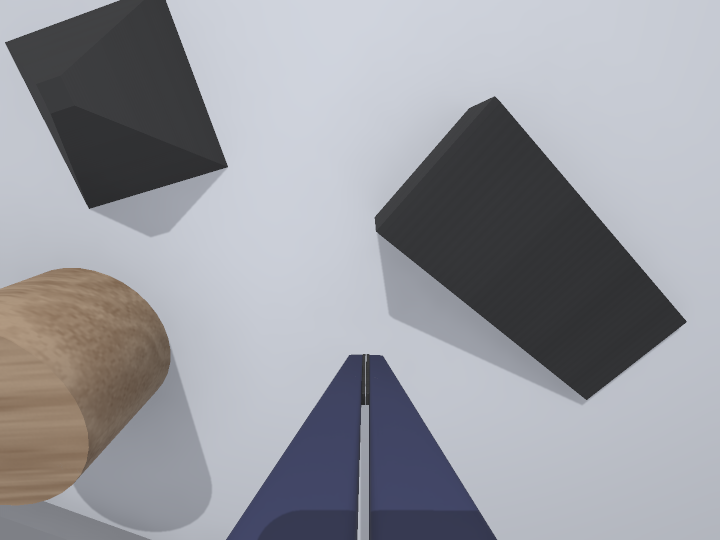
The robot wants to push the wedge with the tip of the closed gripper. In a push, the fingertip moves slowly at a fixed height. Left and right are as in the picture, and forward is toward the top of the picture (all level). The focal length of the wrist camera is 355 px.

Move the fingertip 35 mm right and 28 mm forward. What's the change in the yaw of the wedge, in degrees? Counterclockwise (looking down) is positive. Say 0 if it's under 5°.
0
